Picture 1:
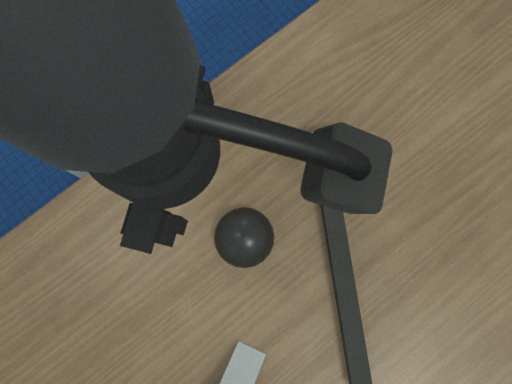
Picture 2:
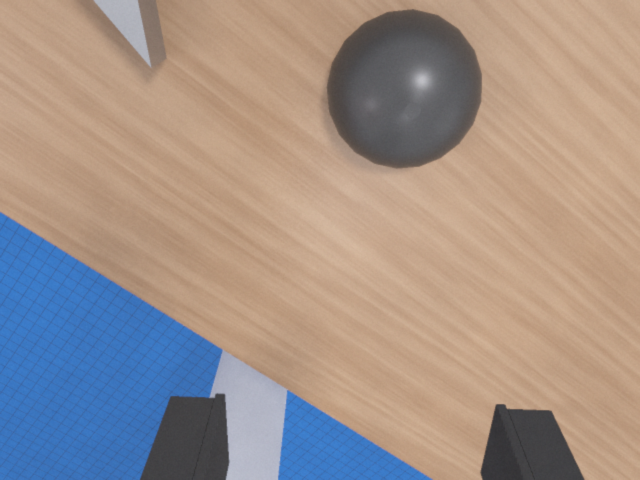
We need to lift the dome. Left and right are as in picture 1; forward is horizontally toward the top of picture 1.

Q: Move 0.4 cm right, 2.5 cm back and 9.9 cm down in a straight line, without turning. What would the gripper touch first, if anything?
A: Nothing
